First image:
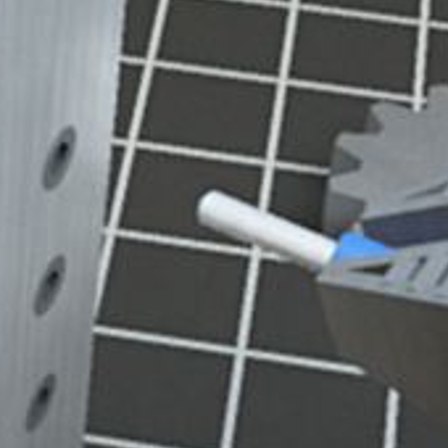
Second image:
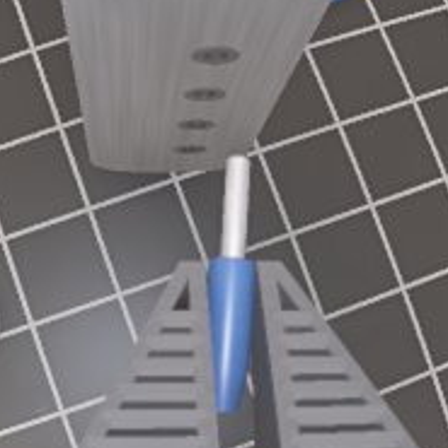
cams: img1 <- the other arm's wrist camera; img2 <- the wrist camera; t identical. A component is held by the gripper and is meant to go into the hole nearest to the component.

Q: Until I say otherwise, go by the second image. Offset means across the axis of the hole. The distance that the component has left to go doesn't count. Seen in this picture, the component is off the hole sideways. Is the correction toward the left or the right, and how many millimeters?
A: Toward the left, 3.2 mm
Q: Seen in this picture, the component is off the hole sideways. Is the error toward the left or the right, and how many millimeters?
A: Toward the right, 3.2 mm
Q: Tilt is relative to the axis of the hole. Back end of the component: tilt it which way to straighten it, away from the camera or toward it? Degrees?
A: Away from the camera, 3°
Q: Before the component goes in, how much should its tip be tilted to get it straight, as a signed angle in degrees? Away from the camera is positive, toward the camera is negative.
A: -3°
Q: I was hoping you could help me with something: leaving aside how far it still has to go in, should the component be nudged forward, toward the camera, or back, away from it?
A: forward
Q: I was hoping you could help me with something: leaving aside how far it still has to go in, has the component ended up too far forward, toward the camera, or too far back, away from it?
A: back
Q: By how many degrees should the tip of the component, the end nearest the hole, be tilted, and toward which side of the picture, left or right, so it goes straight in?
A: 5° to the left
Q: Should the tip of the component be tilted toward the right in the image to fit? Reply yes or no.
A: no
